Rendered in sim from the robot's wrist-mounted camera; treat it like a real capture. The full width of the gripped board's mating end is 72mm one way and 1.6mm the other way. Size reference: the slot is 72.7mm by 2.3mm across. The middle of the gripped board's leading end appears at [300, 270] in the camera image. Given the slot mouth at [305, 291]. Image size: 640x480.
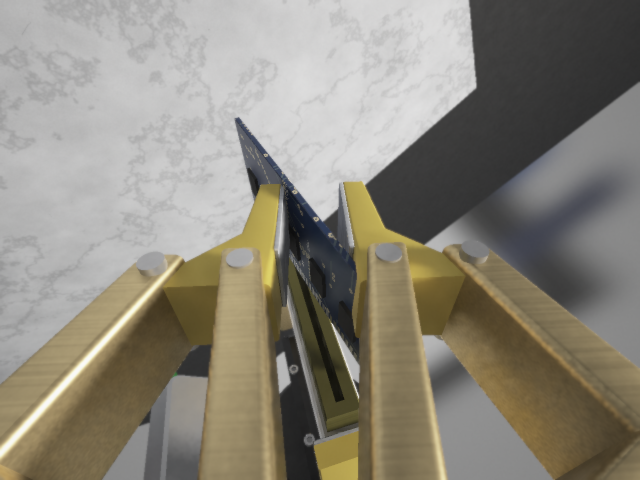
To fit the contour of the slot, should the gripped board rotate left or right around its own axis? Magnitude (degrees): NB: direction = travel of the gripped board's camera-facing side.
Left, 14°
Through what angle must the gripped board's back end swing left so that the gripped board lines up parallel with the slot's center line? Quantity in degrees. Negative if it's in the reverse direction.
1
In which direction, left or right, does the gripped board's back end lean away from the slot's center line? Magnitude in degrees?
Right, 1°
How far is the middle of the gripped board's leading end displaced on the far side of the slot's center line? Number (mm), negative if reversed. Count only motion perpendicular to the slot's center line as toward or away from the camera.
2.6
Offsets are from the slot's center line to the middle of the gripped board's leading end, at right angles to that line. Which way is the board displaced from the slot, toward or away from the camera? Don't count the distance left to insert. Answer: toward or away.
away
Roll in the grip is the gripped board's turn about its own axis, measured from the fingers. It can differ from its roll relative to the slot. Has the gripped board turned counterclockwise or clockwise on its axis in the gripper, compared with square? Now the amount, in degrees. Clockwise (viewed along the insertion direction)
Counterclockwise, 28°
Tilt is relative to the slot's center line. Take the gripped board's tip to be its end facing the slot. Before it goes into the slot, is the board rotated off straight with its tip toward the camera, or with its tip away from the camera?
It's rotated with its tip away from the camera.
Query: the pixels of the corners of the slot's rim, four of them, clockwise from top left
[282, 228], [288, 226], [343, 396], [334, 399]
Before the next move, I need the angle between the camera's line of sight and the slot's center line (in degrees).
41°
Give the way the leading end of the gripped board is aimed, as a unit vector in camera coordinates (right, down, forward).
[0.02, 0.64, 0.77]
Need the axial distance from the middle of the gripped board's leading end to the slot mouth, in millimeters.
7.3 mm
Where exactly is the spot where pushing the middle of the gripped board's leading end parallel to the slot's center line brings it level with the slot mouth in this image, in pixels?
[302, 285]
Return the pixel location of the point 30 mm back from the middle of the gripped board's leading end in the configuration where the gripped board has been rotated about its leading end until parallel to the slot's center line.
[289, 189]
